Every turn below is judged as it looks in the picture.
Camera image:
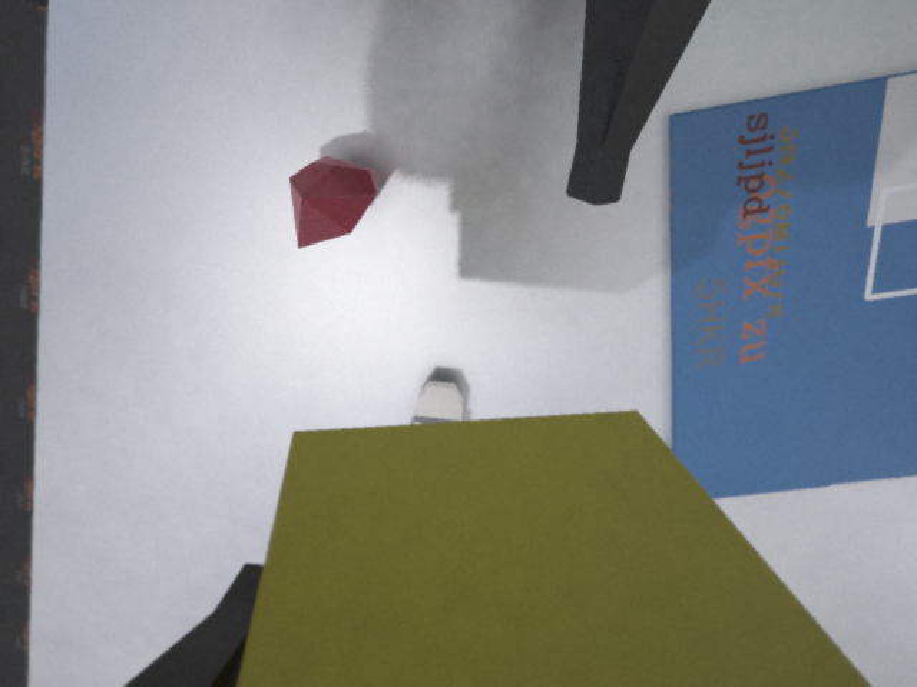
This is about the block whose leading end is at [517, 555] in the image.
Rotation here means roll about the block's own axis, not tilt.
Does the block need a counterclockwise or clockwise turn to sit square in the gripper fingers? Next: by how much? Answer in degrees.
14° clockwise
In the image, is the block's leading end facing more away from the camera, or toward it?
toward
